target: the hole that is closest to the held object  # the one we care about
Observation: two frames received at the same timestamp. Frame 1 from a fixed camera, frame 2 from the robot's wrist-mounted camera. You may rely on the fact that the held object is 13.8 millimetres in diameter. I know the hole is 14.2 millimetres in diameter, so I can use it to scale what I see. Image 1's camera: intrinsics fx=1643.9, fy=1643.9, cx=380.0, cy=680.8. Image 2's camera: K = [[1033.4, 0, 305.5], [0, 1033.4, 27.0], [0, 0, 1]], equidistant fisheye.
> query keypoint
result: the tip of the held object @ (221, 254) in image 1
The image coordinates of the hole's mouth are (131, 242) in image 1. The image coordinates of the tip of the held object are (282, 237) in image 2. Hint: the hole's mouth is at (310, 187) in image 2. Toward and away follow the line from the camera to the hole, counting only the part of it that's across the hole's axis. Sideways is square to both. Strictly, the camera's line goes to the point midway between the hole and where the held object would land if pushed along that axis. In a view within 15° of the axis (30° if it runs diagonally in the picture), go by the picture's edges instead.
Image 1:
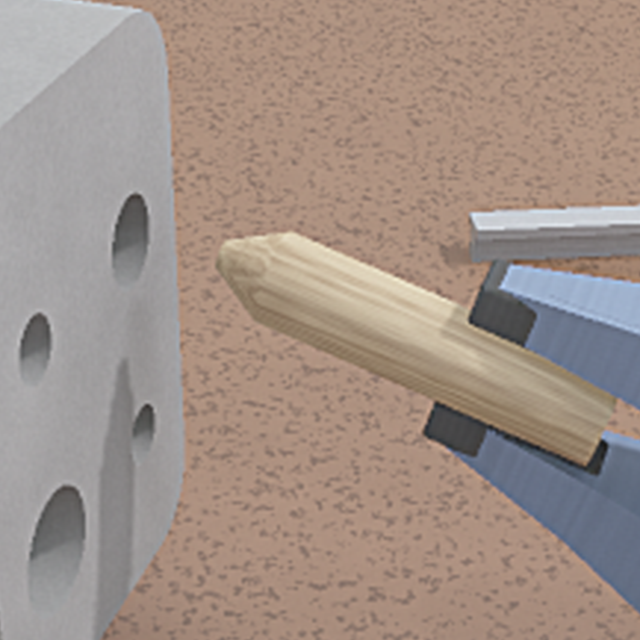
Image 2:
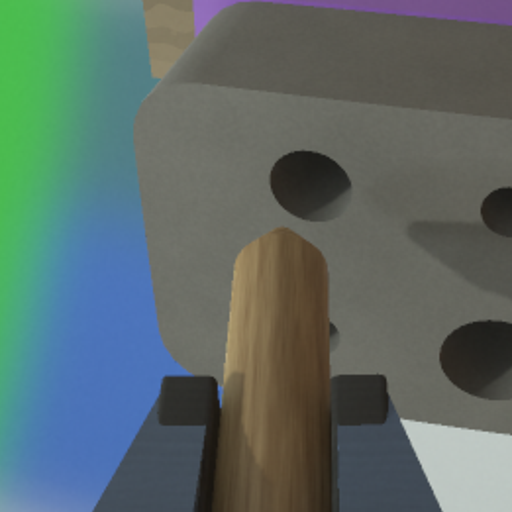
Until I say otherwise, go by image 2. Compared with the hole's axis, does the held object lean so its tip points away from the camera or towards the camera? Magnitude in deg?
away, 6 deg

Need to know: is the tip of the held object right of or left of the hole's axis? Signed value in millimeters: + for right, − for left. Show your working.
Tip at (282, 237), hole at (310, 187)
Gap along the axis ≈ 14.1 mm
Pushed straight in, it lands at (306, 187)
Its miss has a component of 3.4 px left
Scale that way ≈ 6.07 px/mm
Offset = 3.4 / 6.07 = 0.6 mm
Answer: -0.6

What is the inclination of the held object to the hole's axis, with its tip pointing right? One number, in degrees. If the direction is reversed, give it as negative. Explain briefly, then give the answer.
Tip at (282, 237)
50 mm back along its center line: (272, 493)
If it were straight, that would be at (162, 479)
The difference has a component of 104.1 px right
At about 8.52 px/mm, that's 104.1 / 8.52 = 12.2 mm
Its rear end leans asin(12.2 / 50) = 14° that way, so its tip points left
Answer: -14

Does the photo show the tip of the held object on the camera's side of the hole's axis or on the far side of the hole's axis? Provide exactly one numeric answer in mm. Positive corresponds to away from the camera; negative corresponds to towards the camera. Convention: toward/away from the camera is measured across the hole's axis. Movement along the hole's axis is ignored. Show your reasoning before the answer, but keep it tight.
Image 2: tip at (282, 237), hole at (310, 187)
Image 1: tip at (221, 254), hole at (131, 242)
Let g be the gap along the axis, d the offset away from image 2's camera, and s the offset to the right in image 2
s ≈ -0.6 mm
In image 2 it looks 9.0 mm out along the axis: 0.61 g + 0.79 d = 9.0
In image 1 it looks 12.9 mm out along the axis: 0.93 g - 0.36 d + 0.04 s = 12.9
Solving: g = 14.1 mm, d = 0.5 mm
Answer: 0.5
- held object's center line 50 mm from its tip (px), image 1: (537, 392)
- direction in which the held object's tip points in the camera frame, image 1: [-0.92, -0.40, 0.00]
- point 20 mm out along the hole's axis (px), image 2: (275, 260)
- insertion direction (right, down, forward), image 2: [0.27, -0.42, 0.87]
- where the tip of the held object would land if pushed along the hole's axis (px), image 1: (130, 238)

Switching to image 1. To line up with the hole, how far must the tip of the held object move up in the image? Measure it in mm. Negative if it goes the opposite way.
-0.5
